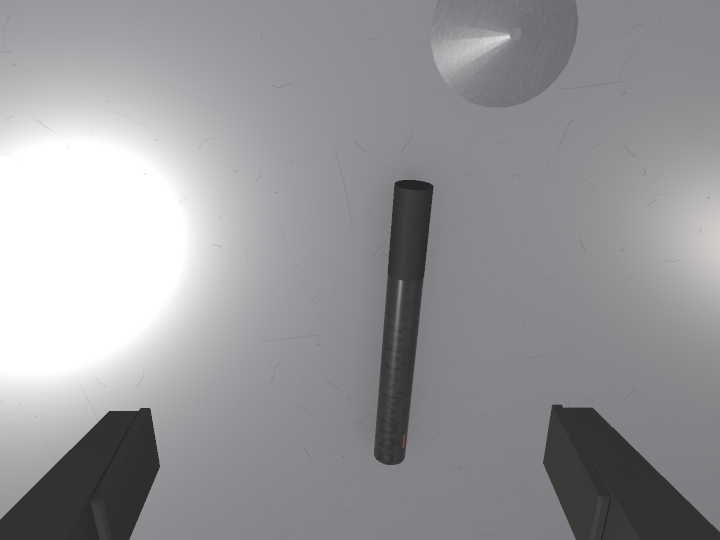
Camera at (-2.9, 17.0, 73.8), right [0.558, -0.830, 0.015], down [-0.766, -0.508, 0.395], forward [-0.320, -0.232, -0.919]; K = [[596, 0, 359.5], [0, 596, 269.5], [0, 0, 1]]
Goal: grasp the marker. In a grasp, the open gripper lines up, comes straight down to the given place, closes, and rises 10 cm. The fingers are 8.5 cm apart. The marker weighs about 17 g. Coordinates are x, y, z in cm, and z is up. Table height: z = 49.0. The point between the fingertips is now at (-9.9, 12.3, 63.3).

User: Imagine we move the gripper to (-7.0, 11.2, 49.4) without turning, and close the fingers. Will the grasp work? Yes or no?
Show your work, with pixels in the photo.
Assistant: Open fingertips: (311, 185) and (513, 185)
Their height above the table: 0.4 cm
Way in: clear.
The fingers overlap it by 1.2 cm from their tips.
Width at the pads: 1.6 cm
Once gripped, the pads press on it head-on.
Weight: about 17 g
Center of mass: (400, 332), 6.6 cm horizontally from the middle of where it's gripped
The pads can hold that.
Answer: Yes

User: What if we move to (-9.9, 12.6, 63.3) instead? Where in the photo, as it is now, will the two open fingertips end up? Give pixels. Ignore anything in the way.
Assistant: (141, 430) and (534, 426)

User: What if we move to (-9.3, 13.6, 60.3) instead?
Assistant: (157, 321) and (490, 320)

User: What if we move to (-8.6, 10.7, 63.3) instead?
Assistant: (251, 427) and (642, 424)

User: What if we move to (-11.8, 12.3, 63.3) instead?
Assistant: (119, 492) and (493, 488)

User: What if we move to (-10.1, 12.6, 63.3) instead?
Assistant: (140, 437) and (531, 434)

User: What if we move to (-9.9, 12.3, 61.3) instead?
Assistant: (180, 383) and (521, 380)

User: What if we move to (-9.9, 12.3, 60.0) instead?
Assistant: (192, 356) and (509, 354)
